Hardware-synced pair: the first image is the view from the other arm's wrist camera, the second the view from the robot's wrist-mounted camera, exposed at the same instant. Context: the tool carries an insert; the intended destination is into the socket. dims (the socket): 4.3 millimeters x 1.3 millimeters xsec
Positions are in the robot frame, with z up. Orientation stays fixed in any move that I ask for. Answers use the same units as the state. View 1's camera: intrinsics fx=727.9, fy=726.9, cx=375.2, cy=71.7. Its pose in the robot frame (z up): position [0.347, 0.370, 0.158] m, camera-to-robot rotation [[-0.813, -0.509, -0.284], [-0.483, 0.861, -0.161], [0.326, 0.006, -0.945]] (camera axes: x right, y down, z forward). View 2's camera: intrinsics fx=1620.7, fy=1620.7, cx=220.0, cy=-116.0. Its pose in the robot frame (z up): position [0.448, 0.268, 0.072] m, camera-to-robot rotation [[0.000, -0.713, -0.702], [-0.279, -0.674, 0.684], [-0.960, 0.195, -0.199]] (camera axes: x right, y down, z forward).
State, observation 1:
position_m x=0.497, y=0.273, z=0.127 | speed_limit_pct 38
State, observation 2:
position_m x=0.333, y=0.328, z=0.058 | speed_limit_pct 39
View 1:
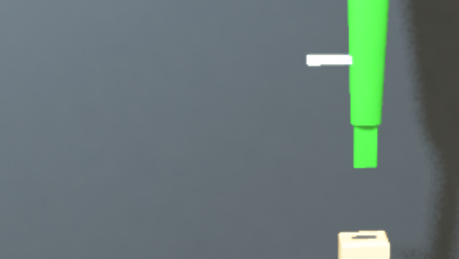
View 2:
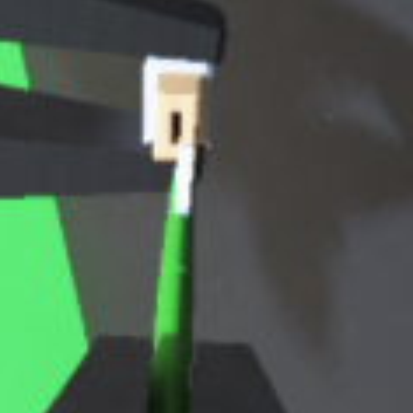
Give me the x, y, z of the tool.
x=0.333, y=0.328, z=0.058
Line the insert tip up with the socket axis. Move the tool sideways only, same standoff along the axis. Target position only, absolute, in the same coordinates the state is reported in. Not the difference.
x=0.333, y=0.328, z=0.059
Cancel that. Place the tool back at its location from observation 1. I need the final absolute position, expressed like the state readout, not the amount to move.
x=0.497, y=0.273, z=0.127
